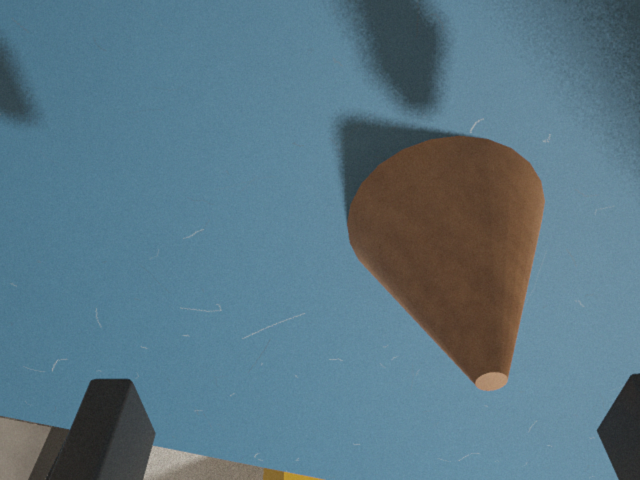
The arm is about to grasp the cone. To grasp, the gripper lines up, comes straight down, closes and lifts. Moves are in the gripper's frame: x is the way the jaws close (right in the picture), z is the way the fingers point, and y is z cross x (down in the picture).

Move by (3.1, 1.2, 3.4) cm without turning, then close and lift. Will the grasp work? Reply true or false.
true

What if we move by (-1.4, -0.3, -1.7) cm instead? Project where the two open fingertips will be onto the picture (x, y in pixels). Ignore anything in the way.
(53, 474) and (582, 471)

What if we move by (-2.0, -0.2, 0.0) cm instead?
(57, 404) and (522, 400)
